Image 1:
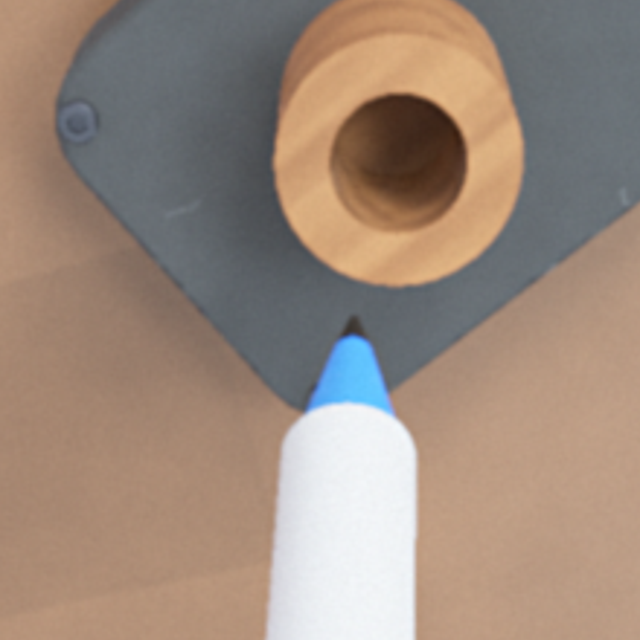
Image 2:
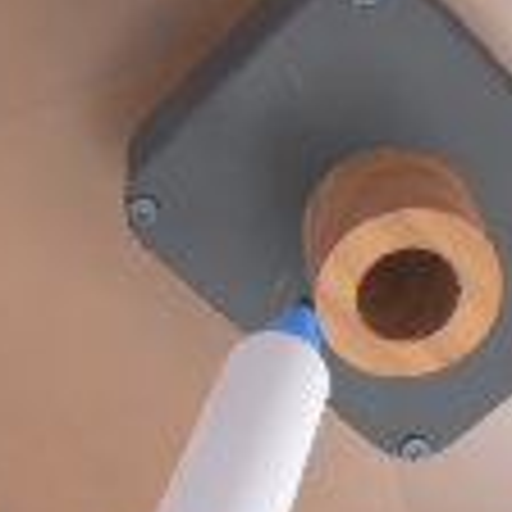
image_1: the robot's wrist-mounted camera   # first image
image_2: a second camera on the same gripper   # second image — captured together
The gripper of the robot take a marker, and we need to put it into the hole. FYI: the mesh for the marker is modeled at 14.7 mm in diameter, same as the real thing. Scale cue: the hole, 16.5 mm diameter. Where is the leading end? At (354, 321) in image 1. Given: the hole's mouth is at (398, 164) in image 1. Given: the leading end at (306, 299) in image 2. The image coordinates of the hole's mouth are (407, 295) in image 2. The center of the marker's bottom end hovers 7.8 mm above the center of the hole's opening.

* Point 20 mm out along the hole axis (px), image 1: (404, 219)
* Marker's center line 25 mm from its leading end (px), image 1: (348, 454)
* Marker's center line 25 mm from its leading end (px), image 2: (276, 376)
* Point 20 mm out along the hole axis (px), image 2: (426, 356)
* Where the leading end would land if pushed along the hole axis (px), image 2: (302, 277)
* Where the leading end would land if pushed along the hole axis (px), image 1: (353, 297)
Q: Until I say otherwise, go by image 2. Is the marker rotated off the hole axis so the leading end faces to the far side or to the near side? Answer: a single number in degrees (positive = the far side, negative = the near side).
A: 4
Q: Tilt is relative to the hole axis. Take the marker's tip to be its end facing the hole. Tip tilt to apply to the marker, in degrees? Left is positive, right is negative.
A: +14°
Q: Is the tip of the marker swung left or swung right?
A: It's swung right.
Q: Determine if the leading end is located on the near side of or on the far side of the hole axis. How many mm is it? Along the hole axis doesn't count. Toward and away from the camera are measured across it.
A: 7.9 mm to the near side
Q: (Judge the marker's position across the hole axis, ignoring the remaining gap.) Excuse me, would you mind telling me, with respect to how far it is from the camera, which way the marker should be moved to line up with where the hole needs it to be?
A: Farther from the camera
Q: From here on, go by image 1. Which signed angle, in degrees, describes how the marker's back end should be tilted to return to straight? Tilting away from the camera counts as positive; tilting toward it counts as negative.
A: -14°
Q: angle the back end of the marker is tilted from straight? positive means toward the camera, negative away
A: -14°
